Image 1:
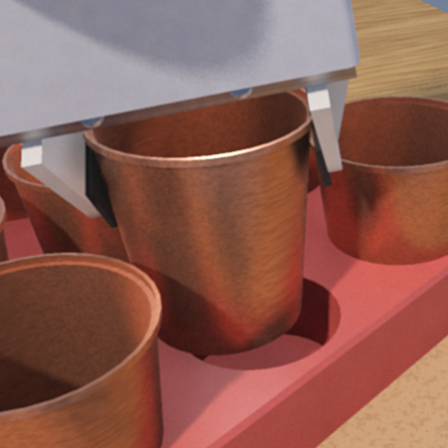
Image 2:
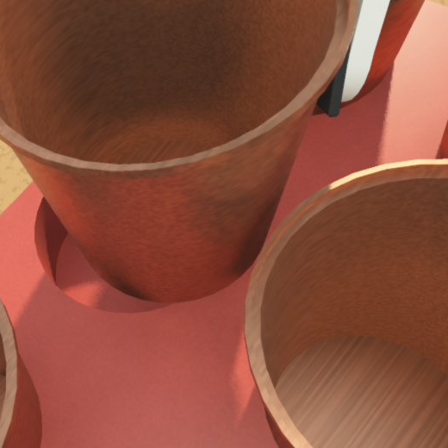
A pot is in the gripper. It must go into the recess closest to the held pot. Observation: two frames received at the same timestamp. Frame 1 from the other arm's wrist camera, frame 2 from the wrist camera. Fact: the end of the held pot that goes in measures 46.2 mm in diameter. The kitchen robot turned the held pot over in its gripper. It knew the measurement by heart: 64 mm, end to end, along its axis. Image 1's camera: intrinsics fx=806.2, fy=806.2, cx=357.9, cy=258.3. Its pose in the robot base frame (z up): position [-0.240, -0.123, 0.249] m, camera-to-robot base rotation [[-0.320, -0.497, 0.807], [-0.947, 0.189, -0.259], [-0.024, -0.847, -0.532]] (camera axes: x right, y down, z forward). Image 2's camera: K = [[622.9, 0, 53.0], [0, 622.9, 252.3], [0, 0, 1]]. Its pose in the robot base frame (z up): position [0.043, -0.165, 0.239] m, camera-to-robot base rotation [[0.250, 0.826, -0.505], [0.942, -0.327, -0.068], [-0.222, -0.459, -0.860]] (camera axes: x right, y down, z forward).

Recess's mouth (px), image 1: x=259, y=317
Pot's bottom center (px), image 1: x=226, y=308
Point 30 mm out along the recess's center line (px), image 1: x=250, y=233
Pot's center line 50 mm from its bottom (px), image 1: x=207, y=160
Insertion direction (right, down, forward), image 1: [0.02, 0.85, 0.53]
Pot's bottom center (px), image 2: x=170, y=216
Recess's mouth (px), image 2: x=130, y=220
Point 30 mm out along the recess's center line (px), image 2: x=114, y=149
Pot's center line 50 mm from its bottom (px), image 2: x=151, y=72
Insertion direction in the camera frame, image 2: [0.22, 0.46, 0.86]
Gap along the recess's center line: 2.9 mm
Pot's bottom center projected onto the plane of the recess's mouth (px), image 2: x=170, y=222
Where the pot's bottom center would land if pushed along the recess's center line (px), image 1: x=227, y=316
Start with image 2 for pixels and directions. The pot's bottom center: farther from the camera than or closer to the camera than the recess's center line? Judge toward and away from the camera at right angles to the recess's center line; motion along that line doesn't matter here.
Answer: Closer
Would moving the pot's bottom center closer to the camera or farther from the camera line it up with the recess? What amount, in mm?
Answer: Farther, 2.4 mm
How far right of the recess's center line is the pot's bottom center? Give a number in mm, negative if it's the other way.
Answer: 9.8
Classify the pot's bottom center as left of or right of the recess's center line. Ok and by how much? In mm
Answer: Right, 9.8 mm
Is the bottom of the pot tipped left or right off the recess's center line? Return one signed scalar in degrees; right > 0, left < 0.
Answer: 0
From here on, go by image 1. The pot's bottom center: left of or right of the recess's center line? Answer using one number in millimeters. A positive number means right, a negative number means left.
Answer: -9.7
